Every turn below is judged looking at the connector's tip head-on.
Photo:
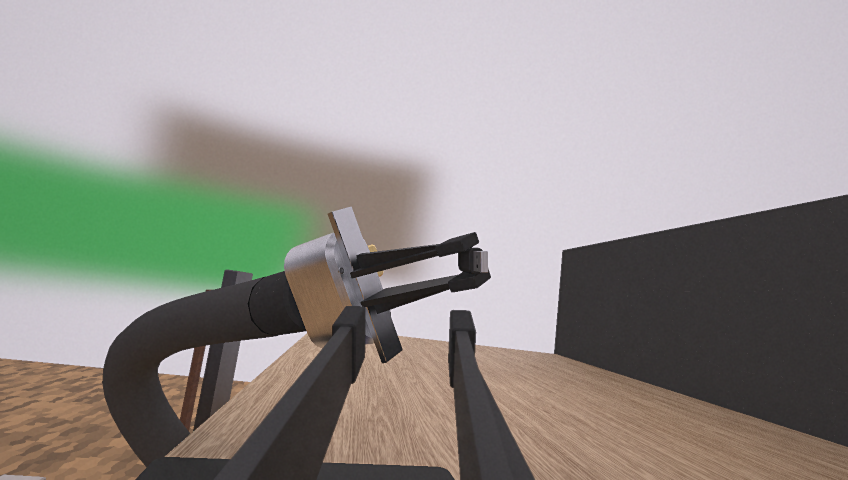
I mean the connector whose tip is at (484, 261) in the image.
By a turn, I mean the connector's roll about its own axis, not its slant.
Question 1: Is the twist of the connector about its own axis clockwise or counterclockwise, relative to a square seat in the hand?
Clockwise

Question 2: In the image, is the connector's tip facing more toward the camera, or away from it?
Toward
